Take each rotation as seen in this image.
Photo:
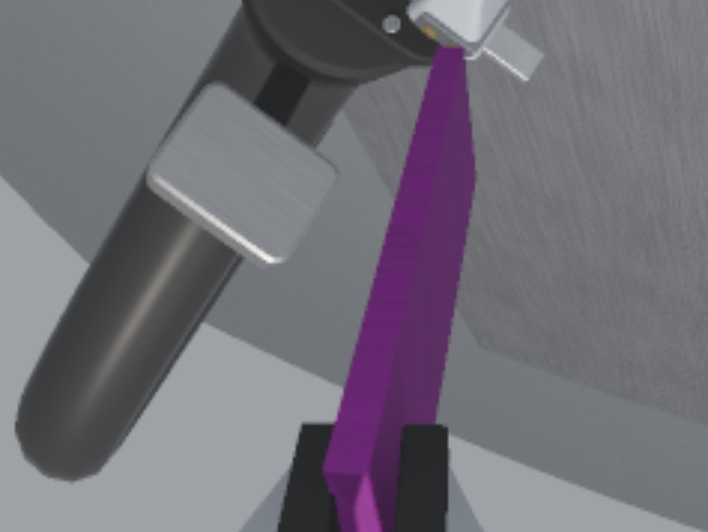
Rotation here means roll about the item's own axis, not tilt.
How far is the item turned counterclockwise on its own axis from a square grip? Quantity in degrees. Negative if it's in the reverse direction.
5
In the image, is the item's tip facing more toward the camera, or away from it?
away
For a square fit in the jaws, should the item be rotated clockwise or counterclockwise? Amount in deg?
clockwise, 5°
